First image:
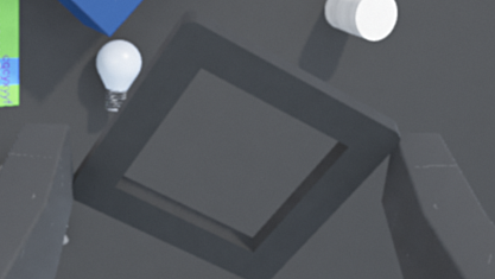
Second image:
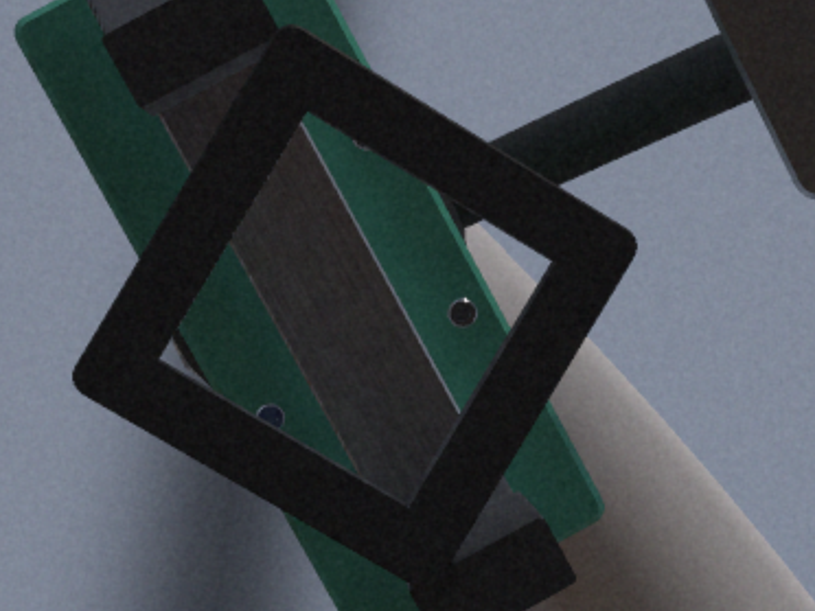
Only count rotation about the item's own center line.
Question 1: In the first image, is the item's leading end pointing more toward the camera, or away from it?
Away

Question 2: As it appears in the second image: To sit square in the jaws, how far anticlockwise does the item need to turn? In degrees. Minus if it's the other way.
-30
